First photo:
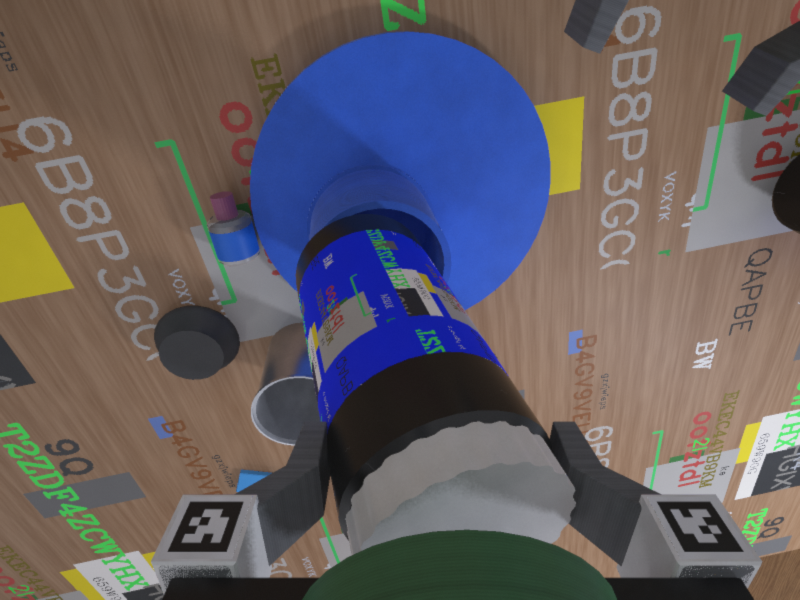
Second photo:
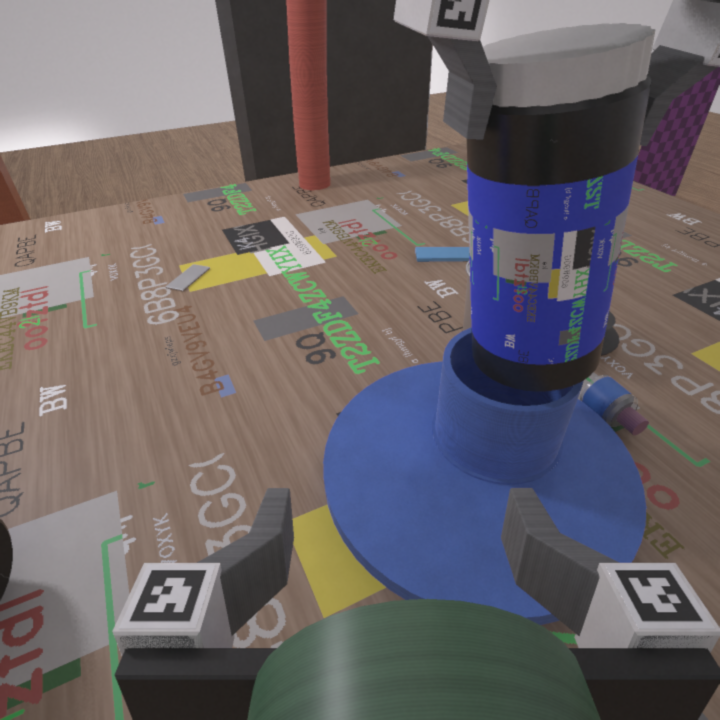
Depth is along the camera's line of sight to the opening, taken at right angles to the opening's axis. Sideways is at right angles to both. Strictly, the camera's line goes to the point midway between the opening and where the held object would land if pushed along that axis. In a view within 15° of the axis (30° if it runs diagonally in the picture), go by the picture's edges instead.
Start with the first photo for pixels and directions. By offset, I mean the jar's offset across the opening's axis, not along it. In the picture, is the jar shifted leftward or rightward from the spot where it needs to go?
It's shifted leftward.

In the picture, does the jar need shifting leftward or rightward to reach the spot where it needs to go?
It needs shifting rightward.

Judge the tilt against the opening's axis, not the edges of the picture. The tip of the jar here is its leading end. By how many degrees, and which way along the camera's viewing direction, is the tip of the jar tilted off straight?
4° toward the camera

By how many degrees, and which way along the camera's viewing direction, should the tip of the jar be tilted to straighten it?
4° away from the camera

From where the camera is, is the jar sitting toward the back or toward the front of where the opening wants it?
front

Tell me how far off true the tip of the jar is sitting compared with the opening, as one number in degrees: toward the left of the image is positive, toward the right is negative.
7°
